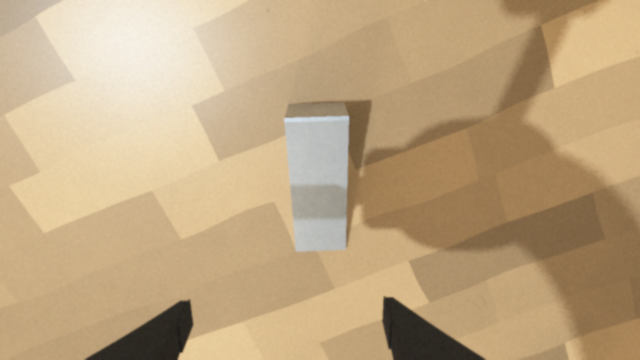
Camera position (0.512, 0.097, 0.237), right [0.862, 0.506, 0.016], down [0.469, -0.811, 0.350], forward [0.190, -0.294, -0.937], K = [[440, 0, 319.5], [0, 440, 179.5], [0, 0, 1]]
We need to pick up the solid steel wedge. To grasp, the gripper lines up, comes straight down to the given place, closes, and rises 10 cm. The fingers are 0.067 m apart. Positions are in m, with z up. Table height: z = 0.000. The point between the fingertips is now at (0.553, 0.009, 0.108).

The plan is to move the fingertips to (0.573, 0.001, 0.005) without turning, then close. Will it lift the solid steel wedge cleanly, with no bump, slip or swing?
Yes

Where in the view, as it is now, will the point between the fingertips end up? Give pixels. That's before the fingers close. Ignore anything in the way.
(319, 223)

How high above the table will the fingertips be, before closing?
0.005 m

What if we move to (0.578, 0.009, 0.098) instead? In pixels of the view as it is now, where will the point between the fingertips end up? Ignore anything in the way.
(345, 321)

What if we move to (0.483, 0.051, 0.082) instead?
(173, 91)

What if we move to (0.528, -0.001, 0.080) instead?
(226, 259)

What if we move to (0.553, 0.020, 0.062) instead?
(305, 226)

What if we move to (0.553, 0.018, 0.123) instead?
(299, 319)

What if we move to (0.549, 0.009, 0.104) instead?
(277, 298)

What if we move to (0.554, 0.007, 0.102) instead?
(287, 305)
